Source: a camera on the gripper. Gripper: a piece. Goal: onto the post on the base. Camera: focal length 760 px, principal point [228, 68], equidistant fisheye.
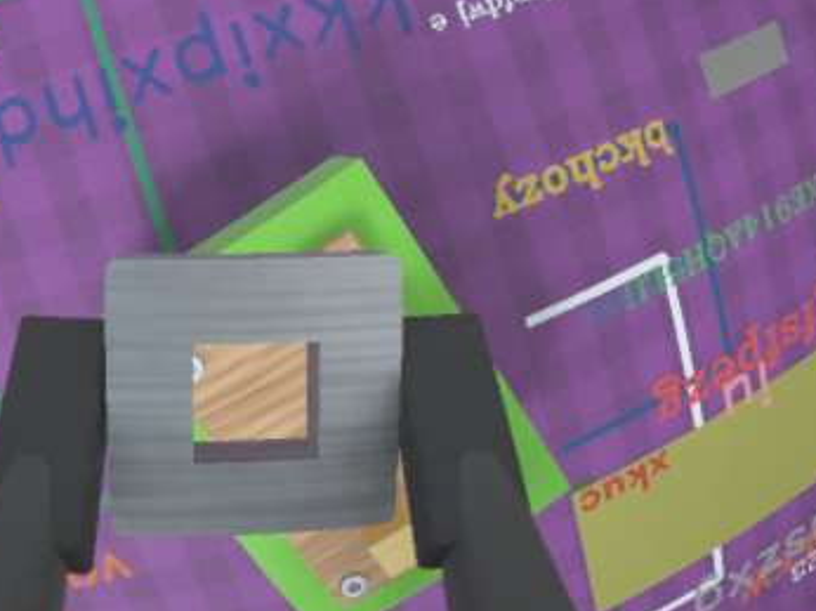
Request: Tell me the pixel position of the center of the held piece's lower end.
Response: [249, 386]
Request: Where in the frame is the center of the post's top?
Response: [399, 551]
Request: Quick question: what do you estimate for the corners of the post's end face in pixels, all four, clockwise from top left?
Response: [367, 549], [408, 524], [431, 554], [391, 578]
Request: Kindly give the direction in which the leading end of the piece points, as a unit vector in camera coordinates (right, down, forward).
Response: [-0.08, 0.15, 0.98]
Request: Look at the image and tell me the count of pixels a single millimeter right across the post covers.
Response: 6.5
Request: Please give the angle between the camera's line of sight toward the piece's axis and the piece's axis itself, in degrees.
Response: 16
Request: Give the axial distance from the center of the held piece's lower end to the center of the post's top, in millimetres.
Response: 24.6
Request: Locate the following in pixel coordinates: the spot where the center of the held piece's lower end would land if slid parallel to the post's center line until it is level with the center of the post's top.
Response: [244, 333]
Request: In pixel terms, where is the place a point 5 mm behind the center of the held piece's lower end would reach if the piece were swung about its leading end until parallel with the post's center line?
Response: [250, 400]
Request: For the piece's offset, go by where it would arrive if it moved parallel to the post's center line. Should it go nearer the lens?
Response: No
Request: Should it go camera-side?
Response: No.
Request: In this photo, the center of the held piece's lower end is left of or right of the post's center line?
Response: left
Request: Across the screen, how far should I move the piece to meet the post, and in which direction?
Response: 11.7 mm to the right
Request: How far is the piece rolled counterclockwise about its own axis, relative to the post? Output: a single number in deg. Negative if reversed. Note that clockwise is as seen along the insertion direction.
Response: -33
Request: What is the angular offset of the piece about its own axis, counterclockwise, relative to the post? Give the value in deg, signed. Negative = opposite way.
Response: -33
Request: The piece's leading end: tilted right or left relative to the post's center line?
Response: left
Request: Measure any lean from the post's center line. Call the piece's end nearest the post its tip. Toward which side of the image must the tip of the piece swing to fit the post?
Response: Right
